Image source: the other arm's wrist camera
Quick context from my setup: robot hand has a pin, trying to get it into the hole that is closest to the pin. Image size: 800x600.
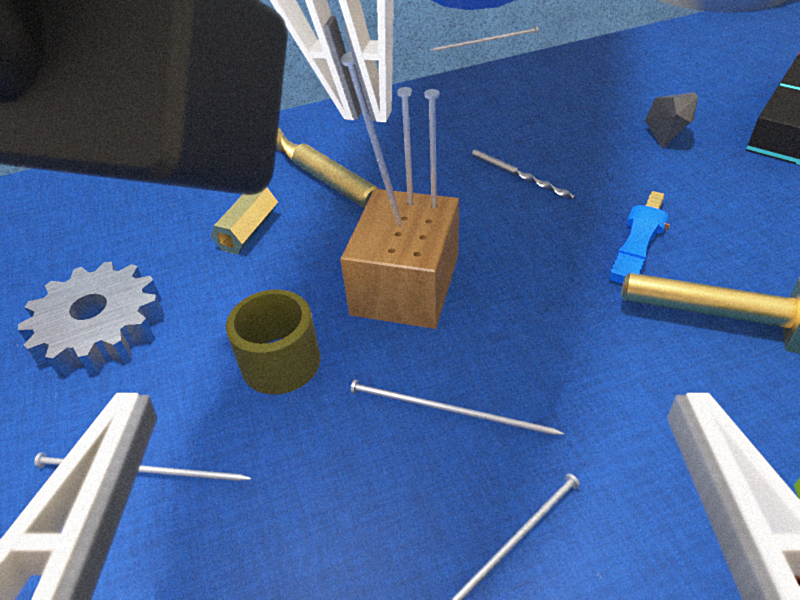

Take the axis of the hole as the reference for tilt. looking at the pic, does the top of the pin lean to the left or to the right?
left
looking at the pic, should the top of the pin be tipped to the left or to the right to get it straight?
right
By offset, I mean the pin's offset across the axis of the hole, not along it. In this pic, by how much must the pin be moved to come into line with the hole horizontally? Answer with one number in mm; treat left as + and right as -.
+1 mm
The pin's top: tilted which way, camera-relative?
Toward the camera.
